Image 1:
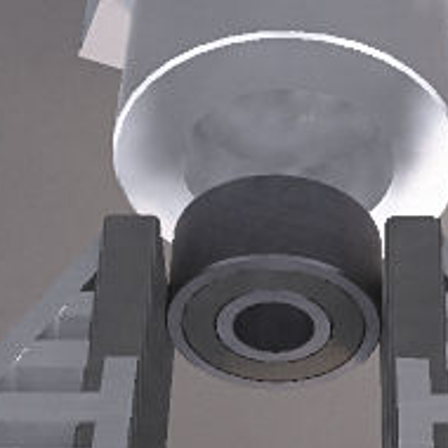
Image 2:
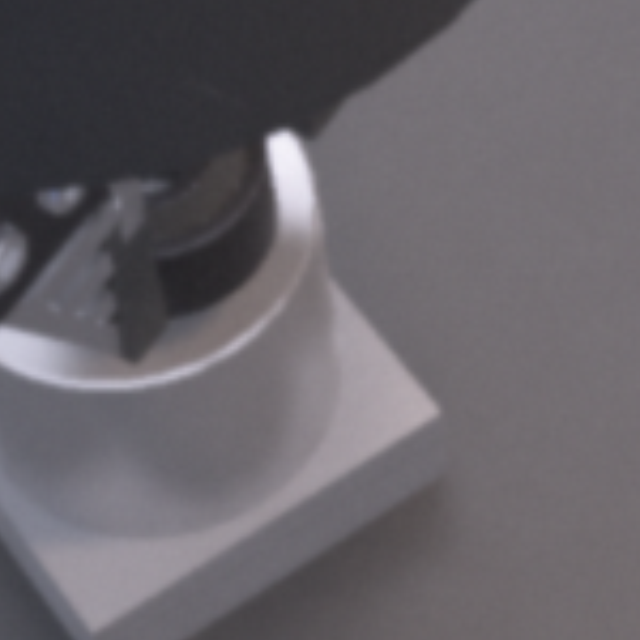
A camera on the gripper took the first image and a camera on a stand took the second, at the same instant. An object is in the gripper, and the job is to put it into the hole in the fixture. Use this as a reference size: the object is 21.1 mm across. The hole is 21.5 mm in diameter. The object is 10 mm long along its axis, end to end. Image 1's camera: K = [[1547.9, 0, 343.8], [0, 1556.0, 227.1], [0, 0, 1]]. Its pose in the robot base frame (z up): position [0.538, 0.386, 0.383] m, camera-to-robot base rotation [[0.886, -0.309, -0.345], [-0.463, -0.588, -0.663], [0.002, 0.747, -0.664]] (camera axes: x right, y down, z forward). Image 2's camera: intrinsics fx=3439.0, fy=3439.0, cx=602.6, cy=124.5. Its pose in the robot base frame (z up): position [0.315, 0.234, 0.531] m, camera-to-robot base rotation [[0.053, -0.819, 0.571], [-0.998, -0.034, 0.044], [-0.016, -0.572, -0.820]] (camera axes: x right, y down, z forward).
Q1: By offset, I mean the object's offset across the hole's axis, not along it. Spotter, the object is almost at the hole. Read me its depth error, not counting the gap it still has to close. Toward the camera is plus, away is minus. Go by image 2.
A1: +4.8 mm
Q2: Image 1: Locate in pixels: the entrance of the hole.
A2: (287, 167)
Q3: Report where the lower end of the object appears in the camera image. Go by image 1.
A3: (277, 246)
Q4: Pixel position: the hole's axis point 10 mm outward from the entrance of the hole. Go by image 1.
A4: (285, 242)
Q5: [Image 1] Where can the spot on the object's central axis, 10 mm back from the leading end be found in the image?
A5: (273, 325)
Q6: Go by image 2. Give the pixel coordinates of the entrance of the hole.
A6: (121, 217)
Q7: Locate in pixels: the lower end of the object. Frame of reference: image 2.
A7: (159, 218)
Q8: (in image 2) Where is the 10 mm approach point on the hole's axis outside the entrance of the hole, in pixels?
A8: (106, 154)
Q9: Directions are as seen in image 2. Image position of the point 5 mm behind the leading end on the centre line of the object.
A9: (151, 186)
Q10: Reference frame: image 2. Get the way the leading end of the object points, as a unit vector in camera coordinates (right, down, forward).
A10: [0.02, 0.56, 0.83]
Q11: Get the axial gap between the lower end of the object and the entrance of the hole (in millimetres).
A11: 5.6
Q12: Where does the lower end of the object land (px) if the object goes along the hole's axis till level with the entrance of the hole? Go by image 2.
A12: (166, 253)
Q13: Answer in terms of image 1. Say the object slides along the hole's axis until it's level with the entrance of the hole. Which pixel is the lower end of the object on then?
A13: (278, 205)
